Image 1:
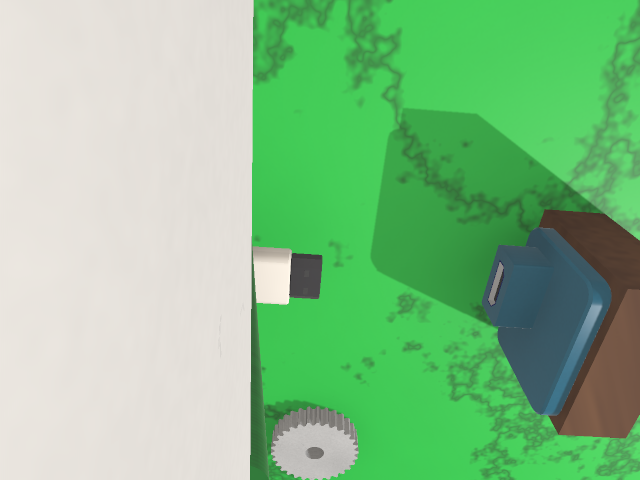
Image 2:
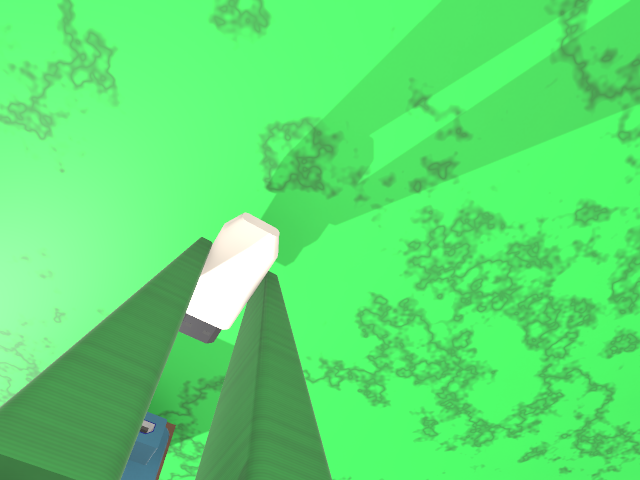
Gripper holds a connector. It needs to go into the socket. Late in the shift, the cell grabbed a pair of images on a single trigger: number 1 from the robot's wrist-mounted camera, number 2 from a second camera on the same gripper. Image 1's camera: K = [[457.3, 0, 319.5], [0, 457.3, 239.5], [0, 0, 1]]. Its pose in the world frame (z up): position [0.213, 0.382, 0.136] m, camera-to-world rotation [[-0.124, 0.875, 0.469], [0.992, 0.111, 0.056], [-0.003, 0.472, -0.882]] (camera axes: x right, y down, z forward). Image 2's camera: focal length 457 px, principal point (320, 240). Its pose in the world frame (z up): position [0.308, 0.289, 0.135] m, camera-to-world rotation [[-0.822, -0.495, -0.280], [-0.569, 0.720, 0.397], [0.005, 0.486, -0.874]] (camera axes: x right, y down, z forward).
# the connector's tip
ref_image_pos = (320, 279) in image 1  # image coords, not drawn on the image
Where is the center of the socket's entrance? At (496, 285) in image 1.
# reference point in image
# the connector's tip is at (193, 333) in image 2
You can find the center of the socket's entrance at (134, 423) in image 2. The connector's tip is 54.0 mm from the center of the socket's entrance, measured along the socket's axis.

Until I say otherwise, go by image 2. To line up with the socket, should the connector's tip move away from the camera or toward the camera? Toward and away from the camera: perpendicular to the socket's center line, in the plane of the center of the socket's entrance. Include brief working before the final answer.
Image 2: tip at (193, 333), socket at (134, 423)
Image 1: tip at (320, 279), socket at (496, 285)
Let g be the gap along the axis, d the offset away from image 2's camera, and s the offset to the right in image 2
s ≈ 0.5 mm
In image 2 it looks 29.8 mm out along the axis: 0.6 g + 0.8 d = 29.8
In image 1 it looks 48.5 mm out along the axis: 0.92 g + 0.3 d - 0.26 s = 48.5
Solving: g = 53.9 mm, d = -3.2 mm
=> Away
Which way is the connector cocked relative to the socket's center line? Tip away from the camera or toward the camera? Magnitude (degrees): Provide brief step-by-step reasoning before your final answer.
If it were straight, the connector would be seen about 48° from end-on
It's seen about 48° from end-on
Its back end leans 48 - 48 = 0°
=> 0°
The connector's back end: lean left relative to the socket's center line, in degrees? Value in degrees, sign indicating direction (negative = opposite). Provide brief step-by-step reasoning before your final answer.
Tip at (193, 333)
30 mm back along its center line: (235, 264)
If it were straight, that would be at (236, 265)
The difference has a component of 0.4 px left
At about 3.47 px/mm, that's 0.4 / 3.47 = 0.1 mm
Its back end leans asin(0.1 / 30) = 0° that way
=> 0
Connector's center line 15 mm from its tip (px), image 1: (269, 275)
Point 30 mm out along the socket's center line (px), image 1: (399, 278)
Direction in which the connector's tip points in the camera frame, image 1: [1.00, 0.07, 0.03]
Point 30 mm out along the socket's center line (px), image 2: (166, 372)
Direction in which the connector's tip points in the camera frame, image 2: [-0.53, 0.74, 0.41]
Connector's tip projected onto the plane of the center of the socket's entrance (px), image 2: (132, 430)
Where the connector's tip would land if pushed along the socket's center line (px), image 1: (500, 291)
